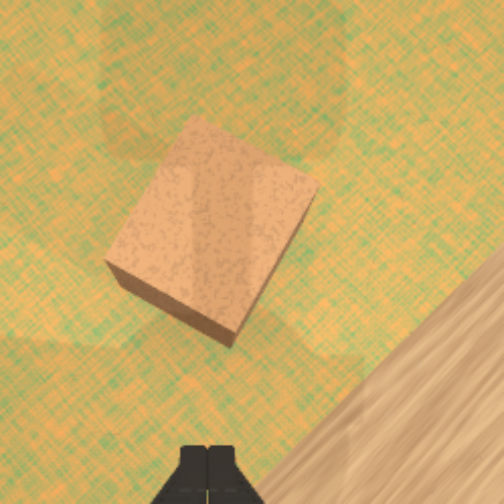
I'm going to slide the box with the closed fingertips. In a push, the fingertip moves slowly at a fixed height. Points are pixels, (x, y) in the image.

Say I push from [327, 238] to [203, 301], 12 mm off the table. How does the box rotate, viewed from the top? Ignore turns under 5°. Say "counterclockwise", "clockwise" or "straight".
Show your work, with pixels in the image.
In the image, it goes mostly left.
The center of mass is at [212, 238]. Projected to the push's height, it's at [212, 247].
The push's line passes below the center of mass.
Pushing left, below the center of mass, turns it clockwise.
Answer: clockwise
